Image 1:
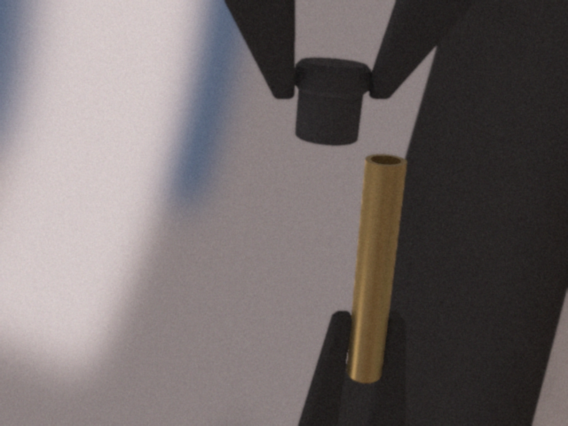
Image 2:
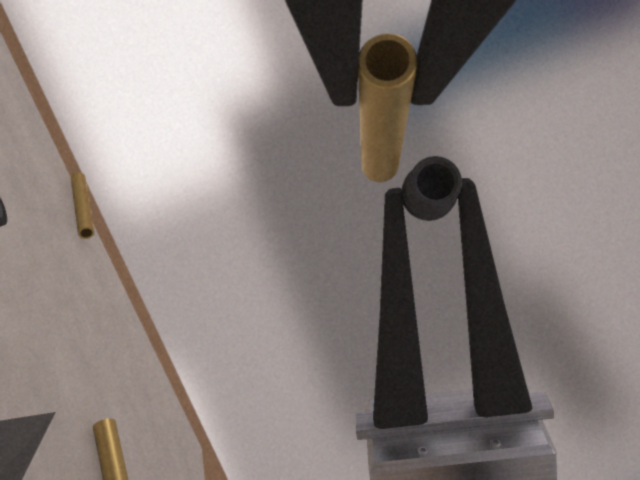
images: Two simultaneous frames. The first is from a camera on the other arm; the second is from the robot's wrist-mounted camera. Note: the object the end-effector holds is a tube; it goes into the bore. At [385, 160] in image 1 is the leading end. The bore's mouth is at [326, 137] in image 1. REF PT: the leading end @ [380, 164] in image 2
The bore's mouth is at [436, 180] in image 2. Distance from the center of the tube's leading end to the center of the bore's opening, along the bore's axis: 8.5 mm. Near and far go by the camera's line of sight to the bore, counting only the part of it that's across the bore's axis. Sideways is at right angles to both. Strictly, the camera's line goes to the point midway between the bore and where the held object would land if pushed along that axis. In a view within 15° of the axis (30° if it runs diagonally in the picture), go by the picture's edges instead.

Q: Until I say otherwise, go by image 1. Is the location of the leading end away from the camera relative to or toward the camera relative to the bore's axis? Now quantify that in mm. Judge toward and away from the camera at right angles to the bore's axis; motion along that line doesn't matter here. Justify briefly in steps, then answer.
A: Image 1: leading end at [385, 160], bore at [326, 137]
Image 2: leading end at [380, 164], bore at [436, 180]
Let g be the gap along the axis, d the offset away from image 1's camera, and s the offset to the right in image 1
s ≈ 20.8 mm
In image 1 it looks 5.9 mm out along the axis: 0.97 g - 0.26 d + 0.02 s = 5.9
In image 2 it looks -5.1 mm out along the axis: 0.29 g + 0.66 d - 0.69 s = -5.1
Solving: g = 8.4 mm, d = 10.3 mm
Answer: 10.3 mm away
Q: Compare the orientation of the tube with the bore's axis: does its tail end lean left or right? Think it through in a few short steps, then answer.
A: Leading end at [385, 160]
50 mm back along its center line: [372, 285]
If it were straight, that would be at [367, 285]
The difference has a component of 5.6 px right
At about 2.65 px/mm, that's 5.6 / 2.65 = 2.1 mm
Its tail end leans asin(2.1 / 50) = 2° that way, so its leading end points left
Answer: right
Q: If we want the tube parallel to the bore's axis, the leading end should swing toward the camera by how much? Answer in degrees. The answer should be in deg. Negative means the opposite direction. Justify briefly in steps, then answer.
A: Leading end at [385, 160]
50 mm back along its center line: [372, 285]
If it were straight, that would be at [367, 285]
The difference has a component of 0.4 px away from the camera
At about 1.31 px/mm, that's 0.4 / 1.31 = 0.3 mm
Its tail end leans asin(0.3 / 50) = 0° that way
Answer: 0
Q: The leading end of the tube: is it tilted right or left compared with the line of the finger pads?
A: left
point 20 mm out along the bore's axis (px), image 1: [320, 193]
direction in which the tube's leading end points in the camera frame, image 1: [0.03, -0.92, -0.38]
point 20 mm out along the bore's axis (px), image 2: [444, 166]
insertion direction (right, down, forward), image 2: [0.03, 0.17, 0.98]
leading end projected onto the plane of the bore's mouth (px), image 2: [378, 170]
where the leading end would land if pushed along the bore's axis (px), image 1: [389, 136]
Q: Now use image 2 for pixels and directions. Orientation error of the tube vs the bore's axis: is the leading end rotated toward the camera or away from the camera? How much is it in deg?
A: 1 degree away
